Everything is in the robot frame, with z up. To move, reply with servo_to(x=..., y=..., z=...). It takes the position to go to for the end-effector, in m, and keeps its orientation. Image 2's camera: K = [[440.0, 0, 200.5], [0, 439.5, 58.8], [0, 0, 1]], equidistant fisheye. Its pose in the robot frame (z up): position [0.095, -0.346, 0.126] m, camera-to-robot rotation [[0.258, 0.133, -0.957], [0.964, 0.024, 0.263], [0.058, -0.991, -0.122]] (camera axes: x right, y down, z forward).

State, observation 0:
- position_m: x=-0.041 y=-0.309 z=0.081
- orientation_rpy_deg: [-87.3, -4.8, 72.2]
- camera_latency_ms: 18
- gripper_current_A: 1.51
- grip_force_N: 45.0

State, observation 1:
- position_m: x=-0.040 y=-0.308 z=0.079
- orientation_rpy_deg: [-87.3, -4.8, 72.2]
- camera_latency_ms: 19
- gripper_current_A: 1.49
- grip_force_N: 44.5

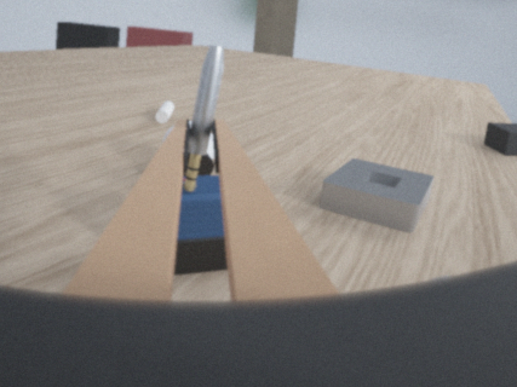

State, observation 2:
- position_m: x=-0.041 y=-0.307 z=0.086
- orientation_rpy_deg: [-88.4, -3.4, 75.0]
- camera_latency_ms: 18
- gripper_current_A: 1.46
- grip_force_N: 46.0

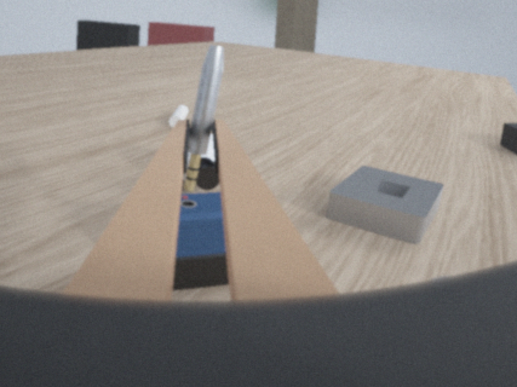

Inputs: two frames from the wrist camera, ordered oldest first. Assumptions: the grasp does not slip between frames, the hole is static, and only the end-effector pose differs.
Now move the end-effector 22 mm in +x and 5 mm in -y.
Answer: servo_to(x=-0.019, y=-0.312, z=0.086)
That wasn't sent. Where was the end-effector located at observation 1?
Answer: x=-0.040 y=-0.308 z=0.079
